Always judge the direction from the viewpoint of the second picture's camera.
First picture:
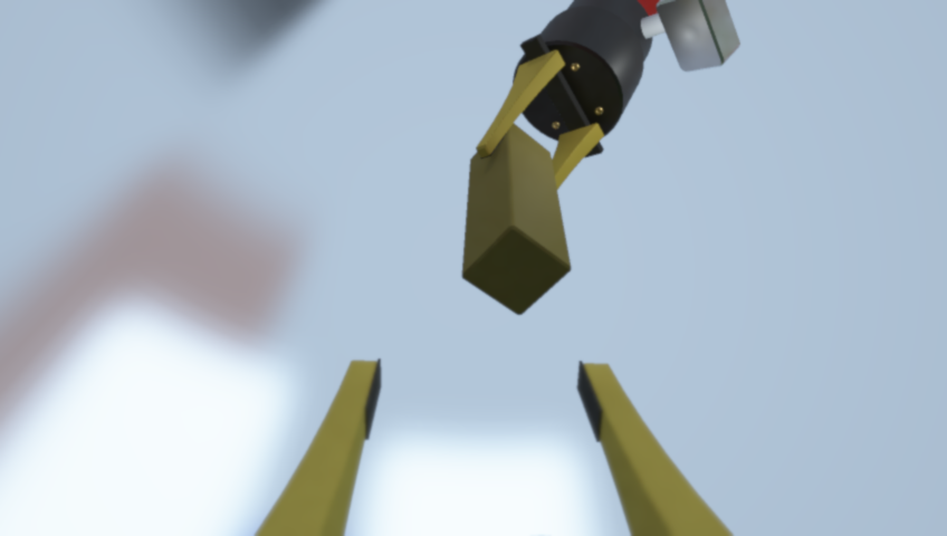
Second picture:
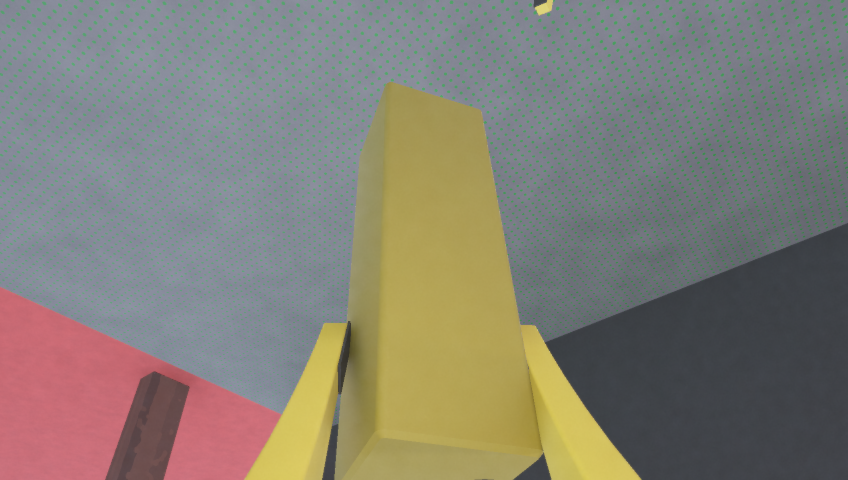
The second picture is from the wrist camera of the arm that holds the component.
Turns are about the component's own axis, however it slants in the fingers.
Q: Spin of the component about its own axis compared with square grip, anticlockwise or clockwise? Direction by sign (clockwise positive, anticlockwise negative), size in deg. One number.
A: +18.5
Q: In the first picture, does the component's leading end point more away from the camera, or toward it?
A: toward
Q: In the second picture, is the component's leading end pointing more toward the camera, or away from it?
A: away
